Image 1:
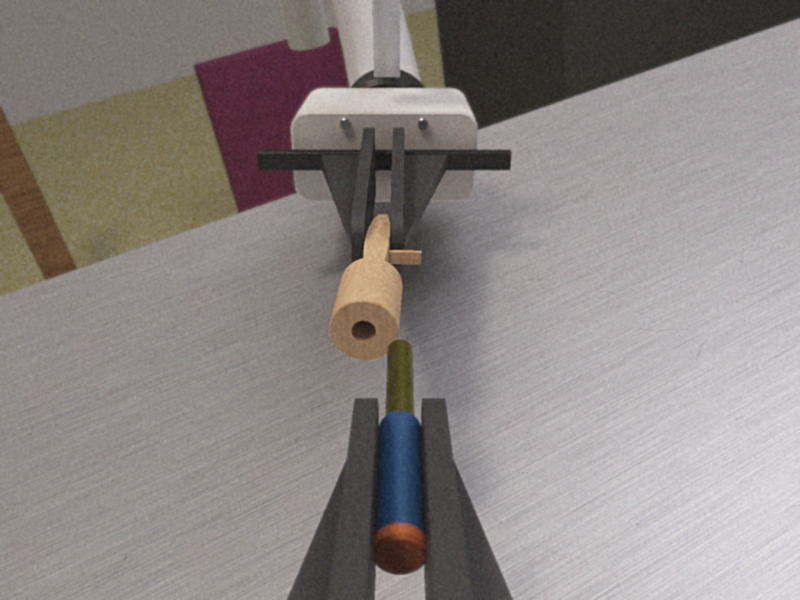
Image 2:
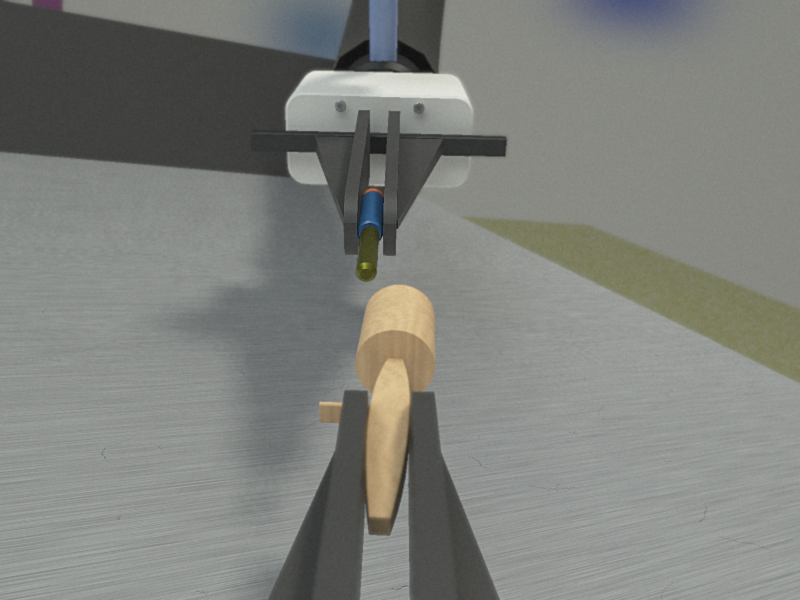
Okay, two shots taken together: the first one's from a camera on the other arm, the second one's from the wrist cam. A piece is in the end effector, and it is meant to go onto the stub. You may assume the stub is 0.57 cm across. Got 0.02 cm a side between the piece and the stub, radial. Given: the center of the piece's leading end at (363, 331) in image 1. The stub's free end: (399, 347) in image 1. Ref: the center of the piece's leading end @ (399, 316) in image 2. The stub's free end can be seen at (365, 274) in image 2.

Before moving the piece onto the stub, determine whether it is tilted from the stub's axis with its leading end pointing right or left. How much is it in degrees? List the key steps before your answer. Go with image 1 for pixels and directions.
Leading end at (363, 331)
50 mm back along its center line: (377, 249)
If it were straight, that would be at (371, 255)
The difference has a component of 6.5 px right
At about 3.22 px/mm, that's 6.5 / 3.22 = 2.0 mm
Its tail end leans asin(2.0 / 50) = 2° that way, so its leading end points left
Answer: 2° left
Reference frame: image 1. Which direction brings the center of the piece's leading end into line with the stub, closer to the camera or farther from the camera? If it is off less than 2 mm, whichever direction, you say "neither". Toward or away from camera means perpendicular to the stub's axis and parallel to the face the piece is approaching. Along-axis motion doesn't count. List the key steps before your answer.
Image 1: leading end at (363, 331), stub at (399, 347)
Image 2: leading end at (399, 316), stub at (365, 274)
Let g be the gap along the axis, d the offset away from image 1's camera, and s the offset to the right in image 1
s ≈ -8.8 mm
In image 1 it looks 4.0 mm out along the axis: 0.49 g - 0.87 d - 0.05 s = 4.0
In image 2 it looks 9.6 mm out along the axis: 0.41 g + 0.9 d + 0.13 s = 9.6
Solving: g = 15.7 mm, d = 4.8 mm
Answer: Closer
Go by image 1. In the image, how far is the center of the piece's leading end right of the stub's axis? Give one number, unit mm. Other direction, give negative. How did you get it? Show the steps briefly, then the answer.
Leading end at (363, 331), stub at (399, 347)
Gap along the axis ≈ 15.6 mm
Pushed straight on, it lands at (360, 363)
Its miss has a component of 38.6 px left
Scale that way ≈ 4.4 px/mm
Offset = 38.6 / 4.4 = 8.8 mm
Answer: -8.8
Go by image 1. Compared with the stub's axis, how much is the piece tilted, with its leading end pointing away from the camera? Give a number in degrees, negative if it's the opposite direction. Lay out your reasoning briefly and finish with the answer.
Leading end at (363, 331)
50 mm back along its center line: (377, 249)
If it were straight, that would be at (371, 255)
The difference has a component of 6.2 px closer to the camera
At about 2.99 px/mm, that's 6.2 / 2.99 = 2.1 mm
Its tail end leans asin(2.1 / 50) = 2° that way, so its leading end points farther from the camera
Answer: 2
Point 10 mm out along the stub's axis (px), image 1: (399, 326)
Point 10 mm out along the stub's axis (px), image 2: (364, 290)
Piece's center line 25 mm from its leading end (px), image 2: (394, 365)
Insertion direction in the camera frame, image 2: [0.00, -0.44, 0.90]
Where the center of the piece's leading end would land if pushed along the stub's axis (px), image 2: (399, 289)
